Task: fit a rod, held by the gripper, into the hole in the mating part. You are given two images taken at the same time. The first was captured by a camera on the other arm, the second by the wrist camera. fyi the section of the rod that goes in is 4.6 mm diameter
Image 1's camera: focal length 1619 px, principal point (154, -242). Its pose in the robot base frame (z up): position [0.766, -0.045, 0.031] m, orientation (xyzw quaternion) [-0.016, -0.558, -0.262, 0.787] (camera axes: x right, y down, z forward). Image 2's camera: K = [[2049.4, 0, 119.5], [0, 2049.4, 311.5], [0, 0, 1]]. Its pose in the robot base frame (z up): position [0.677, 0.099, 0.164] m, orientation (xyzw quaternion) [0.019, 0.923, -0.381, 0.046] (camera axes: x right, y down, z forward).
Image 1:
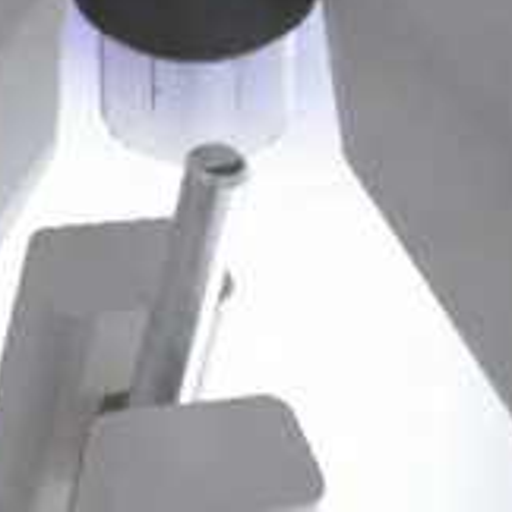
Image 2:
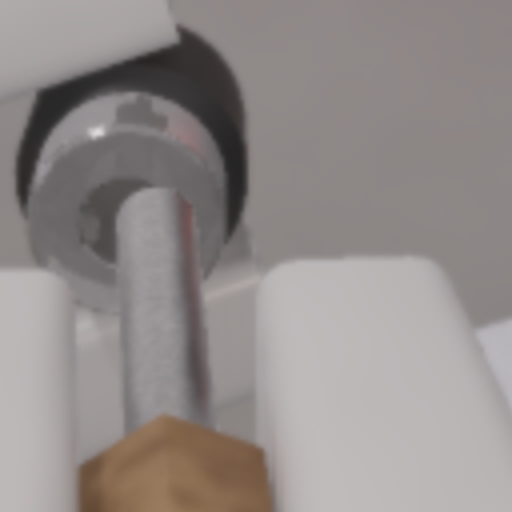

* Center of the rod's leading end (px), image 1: (220, 159)
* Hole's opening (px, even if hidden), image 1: (195, 107)
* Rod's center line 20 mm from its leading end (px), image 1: (166, 367)
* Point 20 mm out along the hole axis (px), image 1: (196, 332)
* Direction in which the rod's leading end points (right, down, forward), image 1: [0.18, -0.88, -0.44]
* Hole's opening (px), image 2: (125, 224)
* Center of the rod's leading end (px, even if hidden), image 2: (155, 218)
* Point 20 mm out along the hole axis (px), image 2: (110, 341)
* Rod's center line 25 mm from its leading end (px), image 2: (173, 470)
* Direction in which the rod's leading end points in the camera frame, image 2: [-0.02, -0.52, 0.86]
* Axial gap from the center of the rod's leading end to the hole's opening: 7 mm
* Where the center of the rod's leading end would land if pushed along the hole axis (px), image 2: (158, 184)
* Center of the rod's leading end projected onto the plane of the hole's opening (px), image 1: (220, 80)

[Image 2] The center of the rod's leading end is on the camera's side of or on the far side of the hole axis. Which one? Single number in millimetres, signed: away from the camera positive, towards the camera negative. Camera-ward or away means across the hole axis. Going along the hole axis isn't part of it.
-3

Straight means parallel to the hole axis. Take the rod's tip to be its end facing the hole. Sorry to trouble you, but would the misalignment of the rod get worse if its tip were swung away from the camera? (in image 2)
No

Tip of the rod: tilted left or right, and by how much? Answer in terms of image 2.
Left by 4°

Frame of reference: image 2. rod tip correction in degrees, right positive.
4

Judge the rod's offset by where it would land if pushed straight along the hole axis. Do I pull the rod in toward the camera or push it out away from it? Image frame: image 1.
Pull it in toward the camera, 3 mm.

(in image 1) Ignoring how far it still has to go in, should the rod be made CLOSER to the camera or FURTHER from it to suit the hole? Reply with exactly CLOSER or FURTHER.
CLOSER

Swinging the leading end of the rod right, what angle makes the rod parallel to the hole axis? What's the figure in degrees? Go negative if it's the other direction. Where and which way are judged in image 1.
-11

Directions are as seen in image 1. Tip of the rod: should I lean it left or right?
Left.
